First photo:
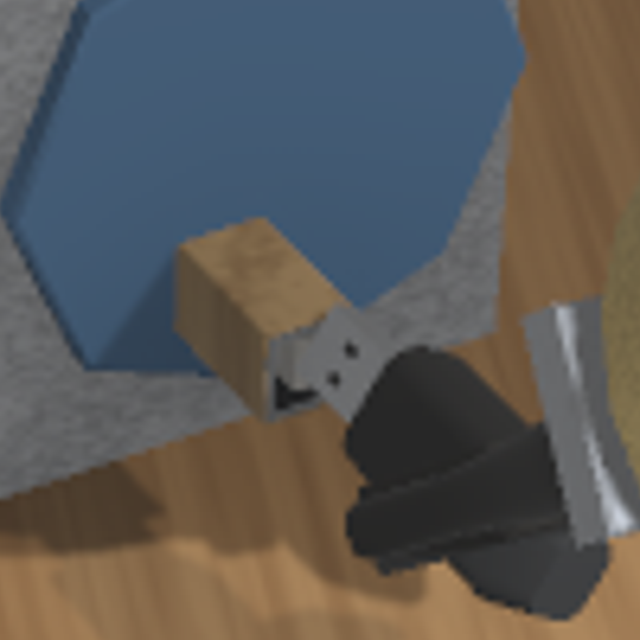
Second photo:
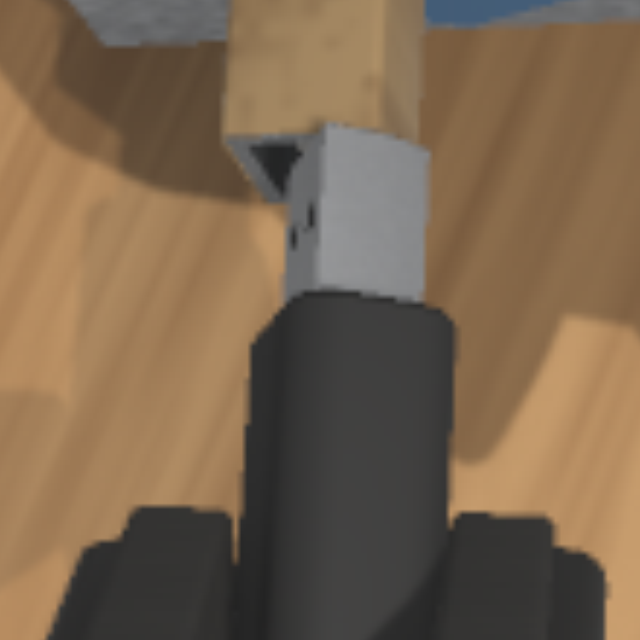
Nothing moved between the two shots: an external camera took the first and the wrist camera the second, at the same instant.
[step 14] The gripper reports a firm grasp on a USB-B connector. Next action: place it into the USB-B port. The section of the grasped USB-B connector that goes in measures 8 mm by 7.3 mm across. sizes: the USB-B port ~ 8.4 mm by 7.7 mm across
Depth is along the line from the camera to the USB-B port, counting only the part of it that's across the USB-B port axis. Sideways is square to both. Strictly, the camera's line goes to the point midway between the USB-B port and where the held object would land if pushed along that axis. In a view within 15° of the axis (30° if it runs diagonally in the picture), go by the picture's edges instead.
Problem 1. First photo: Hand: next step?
Roll the USB-B connector 32 deg counterclockwise, as seen from its back end. Move the USB-B connector 0.4 cm left. Then slide it straight in.
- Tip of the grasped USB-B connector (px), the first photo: (339, 341)
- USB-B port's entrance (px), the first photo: (309, 367)
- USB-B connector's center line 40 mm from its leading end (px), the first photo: (553, 562)
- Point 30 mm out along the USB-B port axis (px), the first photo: (466, 532)
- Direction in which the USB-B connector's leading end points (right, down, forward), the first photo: [-0.49, -0.60, 0.63]
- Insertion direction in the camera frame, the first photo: [-0.49, -0.60, 0.63]
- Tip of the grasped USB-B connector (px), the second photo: (361, 154)
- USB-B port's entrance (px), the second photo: (320, 168)
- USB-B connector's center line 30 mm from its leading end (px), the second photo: (338, 605)
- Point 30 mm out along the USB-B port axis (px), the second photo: (294, 611)
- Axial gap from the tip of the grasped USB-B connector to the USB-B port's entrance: 0.0 cm
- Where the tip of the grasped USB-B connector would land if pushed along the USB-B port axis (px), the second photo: (362, 152)
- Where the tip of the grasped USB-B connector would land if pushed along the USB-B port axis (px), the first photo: (338, 340)
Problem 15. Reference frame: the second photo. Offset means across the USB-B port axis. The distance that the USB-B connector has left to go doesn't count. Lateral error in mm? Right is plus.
3 mm
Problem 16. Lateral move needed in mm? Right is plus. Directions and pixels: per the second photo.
-3 mm
